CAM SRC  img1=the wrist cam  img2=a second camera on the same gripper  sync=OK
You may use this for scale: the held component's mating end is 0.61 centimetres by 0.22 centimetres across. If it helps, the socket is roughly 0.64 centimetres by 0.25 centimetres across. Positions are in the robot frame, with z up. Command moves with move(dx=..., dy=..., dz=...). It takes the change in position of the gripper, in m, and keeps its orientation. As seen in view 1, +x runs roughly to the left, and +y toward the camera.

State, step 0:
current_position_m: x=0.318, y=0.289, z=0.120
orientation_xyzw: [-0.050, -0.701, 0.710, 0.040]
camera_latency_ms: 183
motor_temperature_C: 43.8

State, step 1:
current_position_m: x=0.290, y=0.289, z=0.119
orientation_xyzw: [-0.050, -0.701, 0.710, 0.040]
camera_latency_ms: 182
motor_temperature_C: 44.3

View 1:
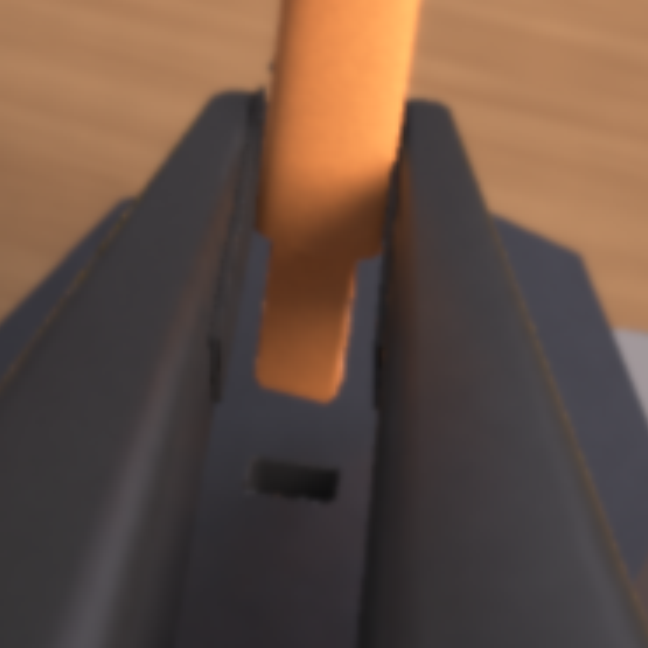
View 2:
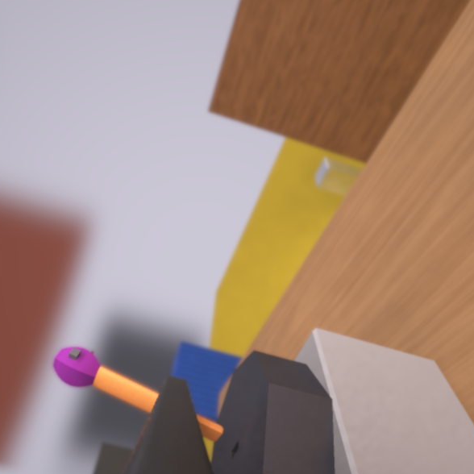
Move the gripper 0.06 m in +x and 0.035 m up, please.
move(dx=0.060, dy=0.000, dz=0.035)
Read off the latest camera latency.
182 ms
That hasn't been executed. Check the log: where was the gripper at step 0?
x=0.318, y=0.289, z=0.120
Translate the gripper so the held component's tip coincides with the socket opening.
move(dx=0.000, dy=0.004, dz=-0.005)
